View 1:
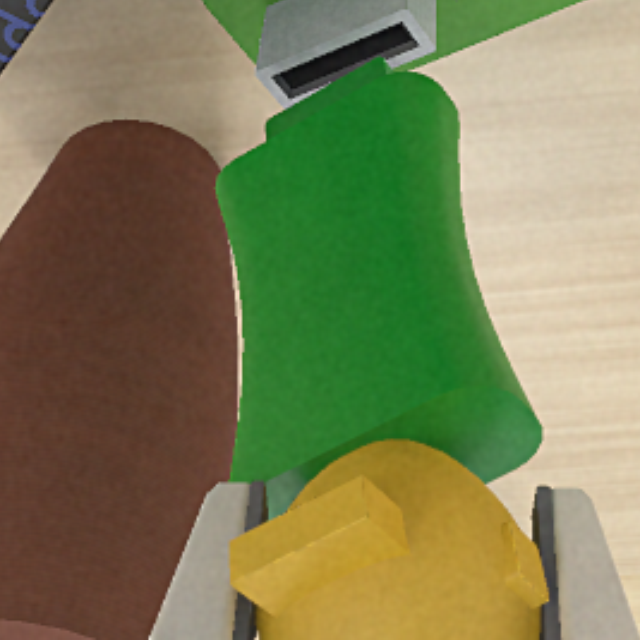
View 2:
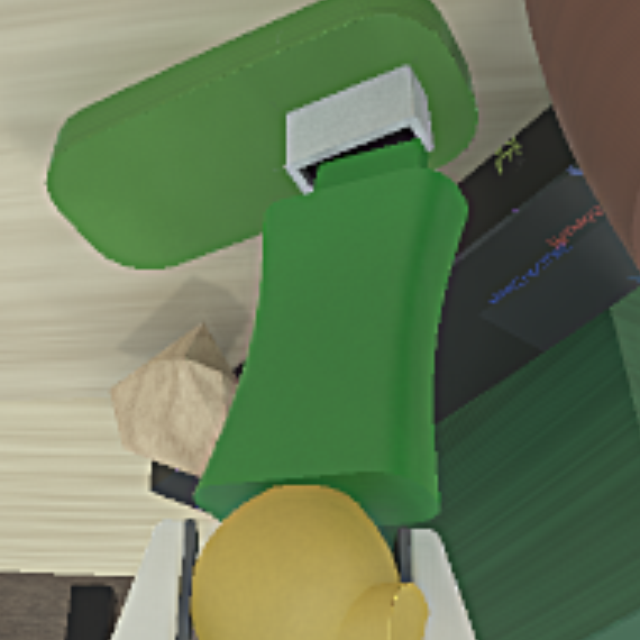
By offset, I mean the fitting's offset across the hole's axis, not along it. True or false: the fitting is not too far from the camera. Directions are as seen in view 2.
True
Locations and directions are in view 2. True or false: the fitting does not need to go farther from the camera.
False
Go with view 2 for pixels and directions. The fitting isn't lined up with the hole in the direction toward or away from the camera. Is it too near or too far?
Too near
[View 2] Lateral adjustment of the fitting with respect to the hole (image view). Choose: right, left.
Left
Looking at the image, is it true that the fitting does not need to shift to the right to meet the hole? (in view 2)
Yes
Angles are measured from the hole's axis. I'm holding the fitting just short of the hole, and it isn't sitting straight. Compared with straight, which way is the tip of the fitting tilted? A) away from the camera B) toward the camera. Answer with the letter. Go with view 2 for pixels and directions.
B
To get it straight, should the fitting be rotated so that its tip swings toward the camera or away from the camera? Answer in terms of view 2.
Away from the camera
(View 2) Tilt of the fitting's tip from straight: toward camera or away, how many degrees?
Toward, 4°
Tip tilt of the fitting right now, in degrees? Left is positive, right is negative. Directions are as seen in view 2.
-10°
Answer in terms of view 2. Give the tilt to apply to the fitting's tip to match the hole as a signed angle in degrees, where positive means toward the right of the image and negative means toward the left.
-10°
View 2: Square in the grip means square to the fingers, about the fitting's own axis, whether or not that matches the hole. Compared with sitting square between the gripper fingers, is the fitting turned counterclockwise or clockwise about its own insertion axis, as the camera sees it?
Counterclockwise
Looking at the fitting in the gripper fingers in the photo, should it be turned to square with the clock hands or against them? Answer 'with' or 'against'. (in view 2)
with
